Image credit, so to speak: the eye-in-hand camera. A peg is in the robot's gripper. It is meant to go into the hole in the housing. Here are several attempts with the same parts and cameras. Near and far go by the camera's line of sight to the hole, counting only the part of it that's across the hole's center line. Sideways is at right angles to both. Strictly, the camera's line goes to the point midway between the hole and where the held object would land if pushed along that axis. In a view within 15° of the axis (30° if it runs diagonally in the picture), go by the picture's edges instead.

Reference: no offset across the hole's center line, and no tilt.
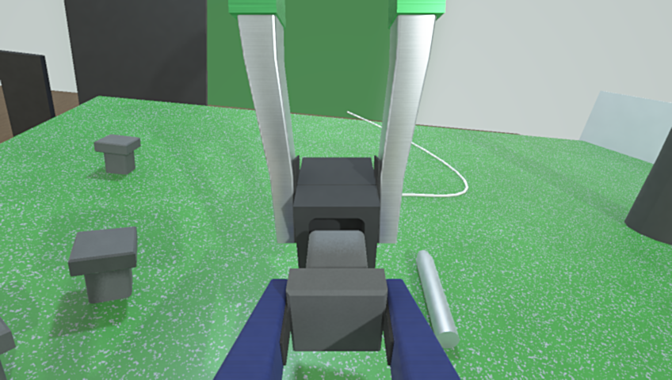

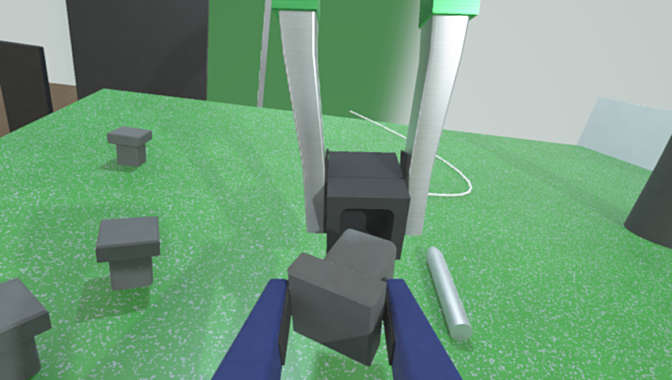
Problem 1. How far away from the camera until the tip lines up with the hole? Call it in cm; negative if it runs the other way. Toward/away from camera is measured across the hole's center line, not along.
-0.04
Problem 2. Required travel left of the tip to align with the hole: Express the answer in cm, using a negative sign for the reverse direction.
-0.01
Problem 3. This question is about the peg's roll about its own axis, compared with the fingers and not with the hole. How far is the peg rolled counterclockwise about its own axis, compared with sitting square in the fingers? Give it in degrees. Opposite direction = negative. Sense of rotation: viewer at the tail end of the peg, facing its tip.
0
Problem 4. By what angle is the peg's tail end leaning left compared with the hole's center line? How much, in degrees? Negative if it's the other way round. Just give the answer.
27
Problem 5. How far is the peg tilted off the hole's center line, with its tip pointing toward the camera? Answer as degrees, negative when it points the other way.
-5
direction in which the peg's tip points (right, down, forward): [0.46, -0.45, 0.76]

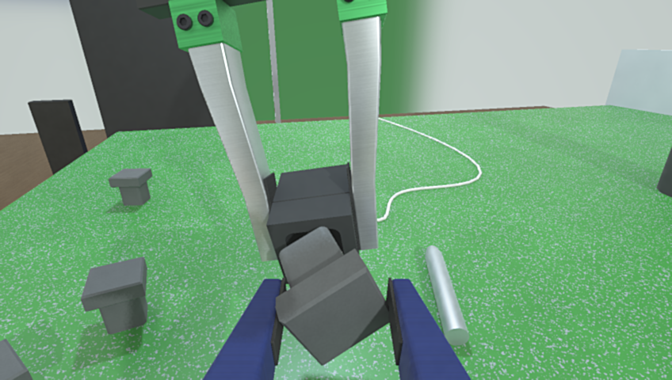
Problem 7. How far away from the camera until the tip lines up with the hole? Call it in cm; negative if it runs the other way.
0.36
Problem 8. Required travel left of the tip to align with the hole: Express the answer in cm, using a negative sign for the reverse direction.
-0.13
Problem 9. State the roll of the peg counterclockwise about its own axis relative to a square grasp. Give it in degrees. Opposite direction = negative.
24
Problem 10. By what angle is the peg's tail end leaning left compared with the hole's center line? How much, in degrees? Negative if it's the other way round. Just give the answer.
-20
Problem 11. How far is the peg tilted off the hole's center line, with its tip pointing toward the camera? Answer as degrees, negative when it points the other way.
-5
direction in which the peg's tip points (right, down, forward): [-0.35, -0.45, 0.82]

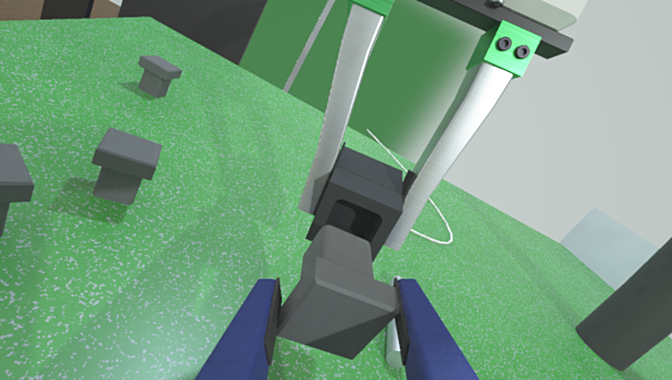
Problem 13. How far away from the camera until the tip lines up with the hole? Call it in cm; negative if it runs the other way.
0.08
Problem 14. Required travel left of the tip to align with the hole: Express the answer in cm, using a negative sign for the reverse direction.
-0.37
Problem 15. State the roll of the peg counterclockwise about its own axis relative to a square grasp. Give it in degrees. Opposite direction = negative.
-29
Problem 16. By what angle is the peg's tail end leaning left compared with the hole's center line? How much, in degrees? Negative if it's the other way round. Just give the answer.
-10
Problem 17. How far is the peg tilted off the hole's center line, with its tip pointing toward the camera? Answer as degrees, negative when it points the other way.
2
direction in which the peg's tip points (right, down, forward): [0.00, -0.53, 0.85]

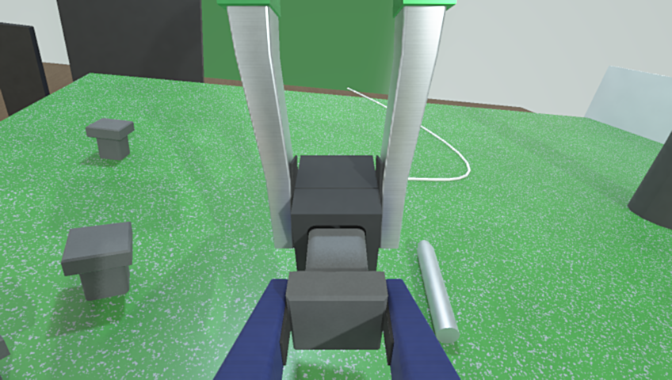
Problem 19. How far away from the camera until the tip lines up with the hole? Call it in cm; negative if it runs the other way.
0.02
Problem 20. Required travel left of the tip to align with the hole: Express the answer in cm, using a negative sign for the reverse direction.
0.01
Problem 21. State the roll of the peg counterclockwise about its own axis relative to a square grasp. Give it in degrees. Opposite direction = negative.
0
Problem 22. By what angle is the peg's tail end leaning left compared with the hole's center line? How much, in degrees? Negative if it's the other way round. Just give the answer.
0
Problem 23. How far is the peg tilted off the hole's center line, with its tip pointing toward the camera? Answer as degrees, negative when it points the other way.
0
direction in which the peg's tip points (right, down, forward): [0.00, -0.59, 0.80]

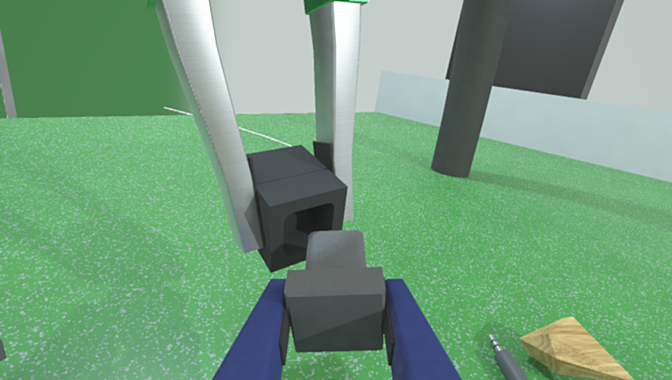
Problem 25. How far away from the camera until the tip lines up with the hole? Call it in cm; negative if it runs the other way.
-0.55
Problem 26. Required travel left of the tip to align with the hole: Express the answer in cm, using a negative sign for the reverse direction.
0.31
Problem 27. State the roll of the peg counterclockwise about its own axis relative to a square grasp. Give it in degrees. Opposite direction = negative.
3
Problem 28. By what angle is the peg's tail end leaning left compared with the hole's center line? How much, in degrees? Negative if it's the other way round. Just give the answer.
26
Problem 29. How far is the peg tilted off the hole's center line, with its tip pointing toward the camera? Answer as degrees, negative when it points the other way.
-19
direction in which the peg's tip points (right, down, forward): [0.00, -0.53, 0.85]
